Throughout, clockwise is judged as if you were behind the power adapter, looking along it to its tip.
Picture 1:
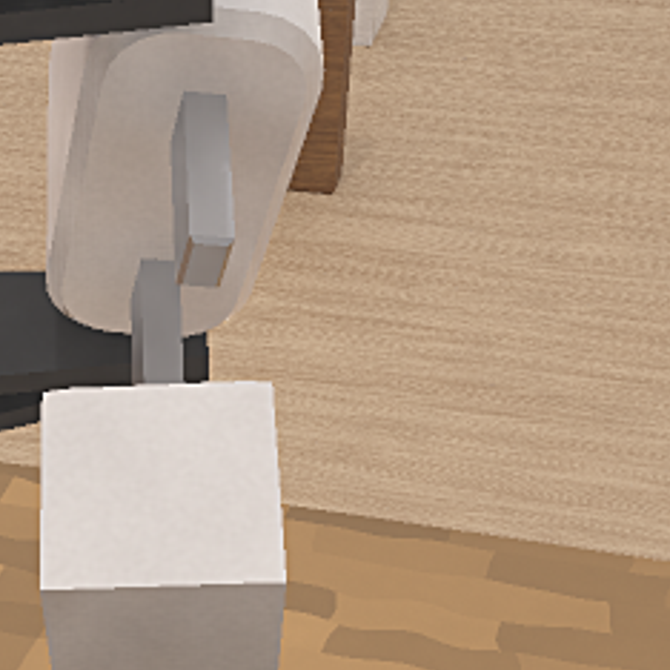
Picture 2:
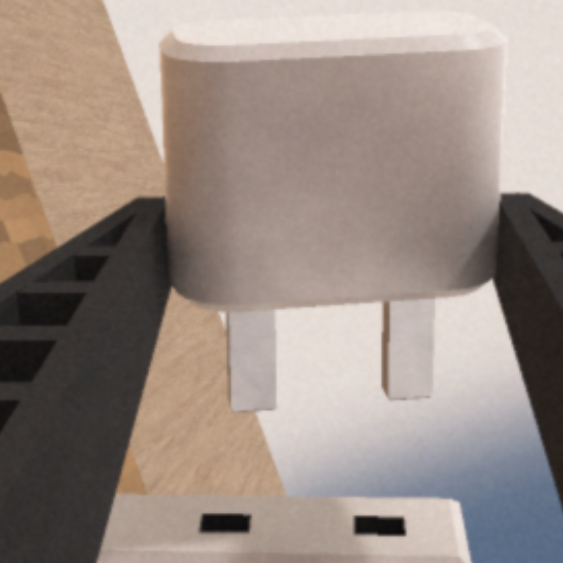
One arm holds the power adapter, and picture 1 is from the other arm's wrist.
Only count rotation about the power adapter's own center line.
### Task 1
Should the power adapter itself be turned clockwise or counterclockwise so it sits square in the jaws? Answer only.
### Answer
clockwise
